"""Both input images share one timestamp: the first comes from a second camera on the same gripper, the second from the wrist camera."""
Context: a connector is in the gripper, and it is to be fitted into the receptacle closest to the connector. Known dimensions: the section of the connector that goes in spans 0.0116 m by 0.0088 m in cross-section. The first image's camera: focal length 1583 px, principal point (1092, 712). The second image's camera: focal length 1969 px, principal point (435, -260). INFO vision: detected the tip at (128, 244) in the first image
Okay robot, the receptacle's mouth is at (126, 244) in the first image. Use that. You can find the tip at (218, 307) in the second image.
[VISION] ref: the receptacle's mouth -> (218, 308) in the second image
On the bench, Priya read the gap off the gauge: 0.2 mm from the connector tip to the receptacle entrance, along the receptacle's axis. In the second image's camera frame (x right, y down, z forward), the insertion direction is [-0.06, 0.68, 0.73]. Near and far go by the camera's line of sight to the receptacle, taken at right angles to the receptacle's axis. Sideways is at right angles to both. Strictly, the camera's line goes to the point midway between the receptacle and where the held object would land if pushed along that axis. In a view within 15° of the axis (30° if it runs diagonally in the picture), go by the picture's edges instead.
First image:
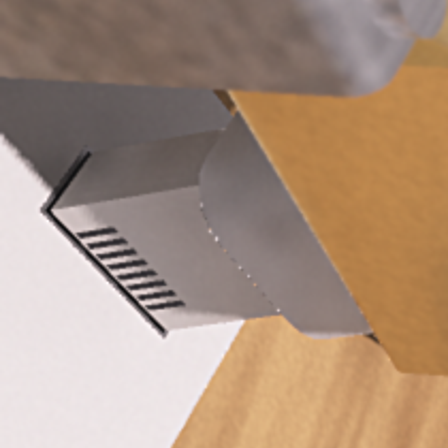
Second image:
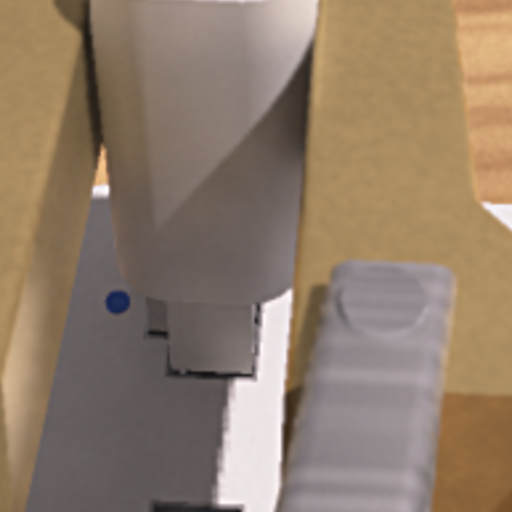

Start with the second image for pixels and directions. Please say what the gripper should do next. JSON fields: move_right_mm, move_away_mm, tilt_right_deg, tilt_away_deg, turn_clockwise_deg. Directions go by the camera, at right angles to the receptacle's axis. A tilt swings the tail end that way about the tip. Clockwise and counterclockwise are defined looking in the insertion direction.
{"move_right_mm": 0.0, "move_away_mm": 0.0, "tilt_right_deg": 0, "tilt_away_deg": 0, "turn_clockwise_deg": 0}
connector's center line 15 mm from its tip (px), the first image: (289, 218)
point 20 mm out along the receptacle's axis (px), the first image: (344, 208)
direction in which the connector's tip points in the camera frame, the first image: [-0.96, 0.04, 0.28]
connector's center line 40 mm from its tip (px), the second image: (210, 32)
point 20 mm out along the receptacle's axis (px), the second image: (213, 184)
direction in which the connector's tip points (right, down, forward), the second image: [-0.07, 0.68, 0.73]
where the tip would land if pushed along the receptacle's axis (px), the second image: (218, 308)
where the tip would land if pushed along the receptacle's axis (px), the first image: (126, 244)
